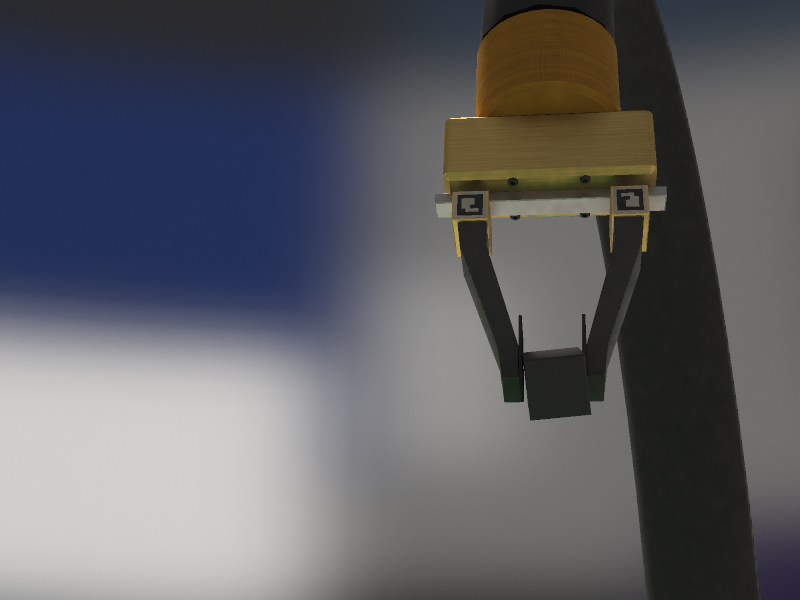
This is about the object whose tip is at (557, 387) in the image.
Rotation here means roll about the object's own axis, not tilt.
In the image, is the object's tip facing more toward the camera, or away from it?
Toward
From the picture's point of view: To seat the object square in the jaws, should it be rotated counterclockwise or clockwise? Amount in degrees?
Clockwise, 4.8°
